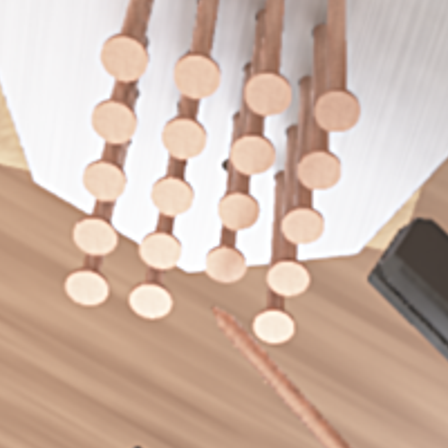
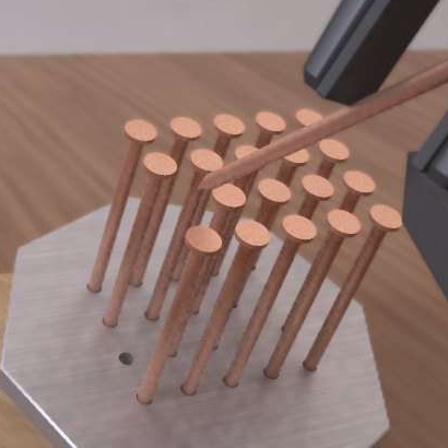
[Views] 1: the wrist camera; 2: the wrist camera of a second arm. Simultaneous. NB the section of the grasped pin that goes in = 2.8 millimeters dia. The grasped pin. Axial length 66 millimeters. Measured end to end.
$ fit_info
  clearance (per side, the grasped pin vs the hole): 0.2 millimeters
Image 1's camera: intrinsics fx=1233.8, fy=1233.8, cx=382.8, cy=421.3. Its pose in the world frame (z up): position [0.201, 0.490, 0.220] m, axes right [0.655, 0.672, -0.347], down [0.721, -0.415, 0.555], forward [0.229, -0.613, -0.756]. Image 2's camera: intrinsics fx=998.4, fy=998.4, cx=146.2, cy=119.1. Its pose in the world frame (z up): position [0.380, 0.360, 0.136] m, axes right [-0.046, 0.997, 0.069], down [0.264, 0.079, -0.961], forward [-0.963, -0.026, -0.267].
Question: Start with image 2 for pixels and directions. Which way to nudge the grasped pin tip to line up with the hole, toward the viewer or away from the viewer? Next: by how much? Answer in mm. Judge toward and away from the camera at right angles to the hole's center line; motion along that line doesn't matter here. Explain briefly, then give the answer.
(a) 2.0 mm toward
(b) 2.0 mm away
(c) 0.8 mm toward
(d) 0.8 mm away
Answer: Image 2: leading end at [198, 187], hole at [126, 358]
Image 1: leading end at [212, 307], hole at [229, 165]
Let g be the gap along the axis, d the offset away from image 2's camera, and s the offset to the right in image 2
s ≈ 2.1 mm
In image 2 it looks 31.5 mm out along the axis: 0.66 g + 0.75 d - 0.01 s = 31.5
In image 1 it looks 21.2 mm out along the axis: 0.52 g - 0.58 d - 0.63 s = 21.2
Solving: g = 45.5 mm, d = 2.0 mm
Answer: a
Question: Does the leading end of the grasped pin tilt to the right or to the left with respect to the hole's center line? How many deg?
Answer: Left, 23°
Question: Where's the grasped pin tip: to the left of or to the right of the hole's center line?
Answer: Right
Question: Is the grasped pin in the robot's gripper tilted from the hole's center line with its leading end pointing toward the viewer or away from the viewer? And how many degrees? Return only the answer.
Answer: Away, 27°
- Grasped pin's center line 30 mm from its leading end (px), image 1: [323, 431]
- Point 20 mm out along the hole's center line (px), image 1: [222, 228]
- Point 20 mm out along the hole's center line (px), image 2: [150, 290]
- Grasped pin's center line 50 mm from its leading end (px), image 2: [387, 98]
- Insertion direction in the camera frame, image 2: [-0.23, 0.78, 0.58]
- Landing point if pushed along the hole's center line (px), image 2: [139, 354]
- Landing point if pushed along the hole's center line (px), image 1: [230, 150]
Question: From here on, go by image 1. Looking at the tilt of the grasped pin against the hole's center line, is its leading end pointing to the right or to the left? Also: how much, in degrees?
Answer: Left, 35°
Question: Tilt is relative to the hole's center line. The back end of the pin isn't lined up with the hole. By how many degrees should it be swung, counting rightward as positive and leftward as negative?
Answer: -35°
